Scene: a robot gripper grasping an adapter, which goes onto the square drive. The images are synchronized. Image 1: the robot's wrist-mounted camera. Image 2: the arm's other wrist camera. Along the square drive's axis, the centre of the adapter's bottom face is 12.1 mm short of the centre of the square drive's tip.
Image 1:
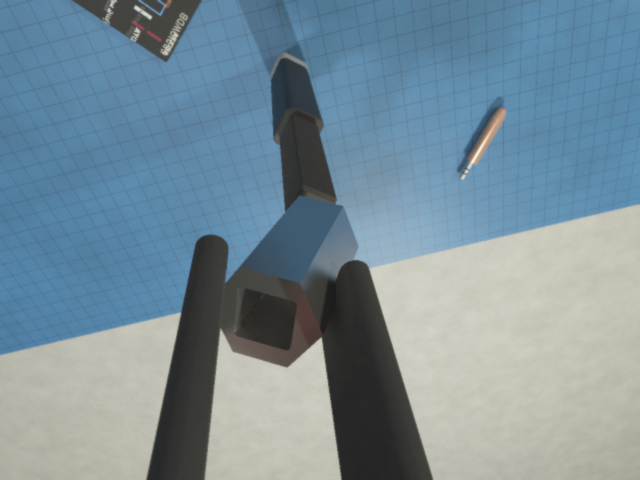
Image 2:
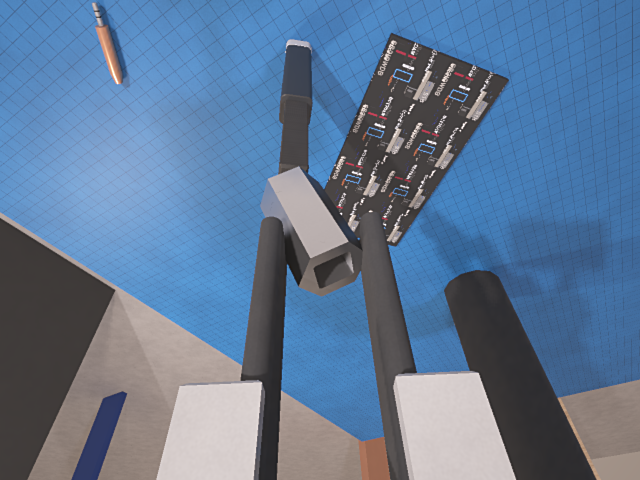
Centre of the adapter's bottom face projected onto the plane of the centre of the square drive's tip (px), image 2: x=290, y=176
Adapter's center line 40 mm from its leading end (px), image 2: x=329, y=262
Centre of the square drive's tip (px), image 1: x=311, y=209
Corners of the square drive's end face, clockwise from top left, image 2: x=281, y=167, x=306, y=170, x=303, y=190, x=279, y=187
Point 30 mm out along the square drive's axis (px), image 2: x=290, y=225
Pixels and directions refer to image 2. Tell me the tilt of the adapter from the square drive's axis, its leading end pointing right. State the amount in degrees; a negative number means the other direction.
-21
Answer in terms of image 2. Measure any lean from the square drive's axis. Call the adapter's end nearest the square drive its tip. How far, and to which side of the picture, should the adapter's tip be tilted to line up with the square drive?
21° to the right
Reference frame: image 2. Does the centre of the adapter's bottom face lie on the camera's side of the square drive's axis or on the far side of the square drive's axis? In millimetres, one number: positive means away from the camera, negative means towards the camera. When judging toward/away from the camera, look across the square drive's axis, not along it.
-1.4
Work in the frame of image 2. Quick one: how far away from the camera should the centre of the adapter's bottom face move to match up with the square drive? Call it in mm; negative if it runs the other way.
1.4
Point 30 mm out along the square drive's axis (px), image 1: x=320, y=267
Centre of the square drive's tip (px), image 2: x=292, y=179
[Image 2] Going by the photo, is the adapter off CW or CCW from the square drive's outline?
It's off 19° CCW.
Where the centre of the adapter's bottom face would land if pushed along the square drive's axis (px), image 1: x=312, y=214
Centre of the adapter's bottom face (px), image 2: x=289, y=193
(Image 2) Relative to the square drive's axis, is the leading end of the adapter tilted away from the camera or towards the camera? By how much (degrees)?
0°
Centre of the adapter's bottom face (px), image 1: x=315, y=235
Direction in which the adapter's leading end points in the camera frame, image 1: [0.24, -0.42, 0.88]
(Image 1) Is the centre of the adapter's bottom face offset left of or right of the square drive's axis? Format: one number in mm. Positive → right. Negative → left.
0.1
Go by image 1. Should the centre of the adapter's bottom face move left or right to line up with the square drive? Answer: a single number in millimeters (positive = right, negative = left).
-0.1
